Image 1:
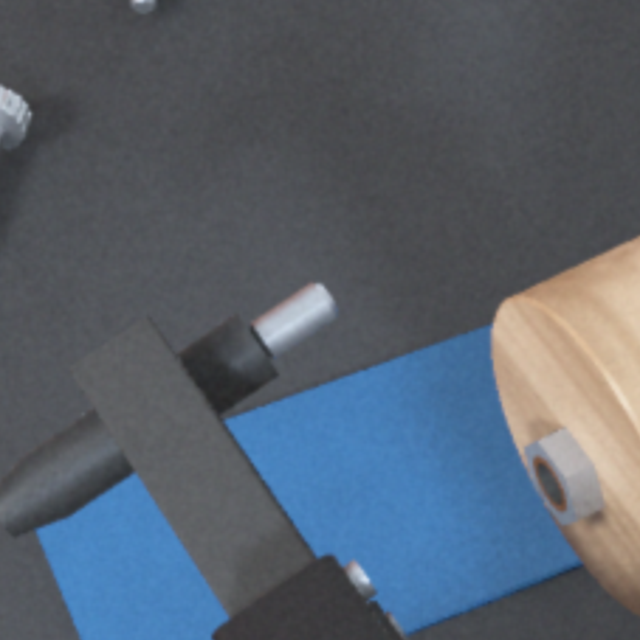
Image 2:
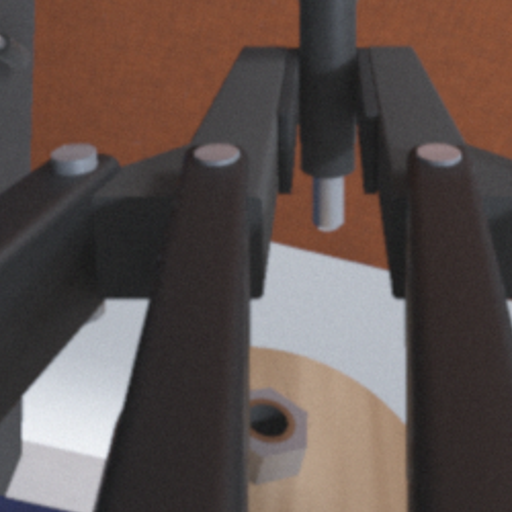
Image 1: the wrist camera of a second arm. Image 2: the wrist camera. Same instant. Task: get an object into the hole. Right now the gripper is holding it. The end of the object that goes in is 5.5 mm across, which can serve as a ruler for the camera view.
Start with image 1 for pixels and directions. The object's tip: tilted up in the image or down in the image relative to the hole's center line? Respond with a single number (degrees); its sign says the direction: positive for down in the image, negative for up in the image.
-8.4
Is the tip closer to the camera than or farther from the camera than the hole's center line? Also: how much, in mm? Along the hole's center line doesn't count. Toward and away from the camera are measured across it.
14.1 mm farther
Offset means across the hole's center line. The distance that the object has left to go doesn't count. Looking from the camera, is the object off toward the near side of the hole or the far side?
Far side
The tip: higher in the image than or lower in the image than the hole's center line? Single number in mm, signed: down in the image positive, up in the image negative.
-33.4
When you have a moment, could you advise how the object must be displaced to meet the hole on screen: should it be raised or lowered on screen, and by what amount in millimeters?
Lowered, 33.4 mm
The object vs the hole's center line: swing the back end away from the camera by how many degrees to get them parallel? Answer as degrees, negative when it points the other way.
-12.4
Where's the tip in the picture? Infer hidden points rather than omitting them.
x=329, y=296
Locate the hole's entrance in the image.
x=550, y=483
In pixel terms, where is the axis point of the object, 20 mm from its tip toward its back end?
x=198, y=384
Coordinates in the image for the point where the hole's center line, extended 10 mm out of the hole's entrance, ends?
x=481, y=518
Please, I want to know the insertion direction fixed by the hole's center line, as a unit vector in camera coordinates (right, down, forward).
[0.85, -0.42, 0.32]
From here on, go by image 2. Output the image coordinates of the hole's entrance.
x=267, y=420
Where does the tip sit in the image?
x=327, y=224
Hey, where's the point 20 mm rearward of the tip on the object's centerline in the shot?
x=327, y=117
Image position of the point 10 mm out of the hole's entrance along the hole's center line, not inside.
x=285, y=355
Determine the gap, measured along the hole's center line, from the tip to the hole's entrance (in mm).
11.0
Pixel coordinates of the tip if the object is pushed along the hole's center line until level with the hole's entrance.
x=311, y=280
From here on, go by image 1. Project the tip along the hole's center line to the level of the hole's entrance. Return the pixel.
x=404, y=262
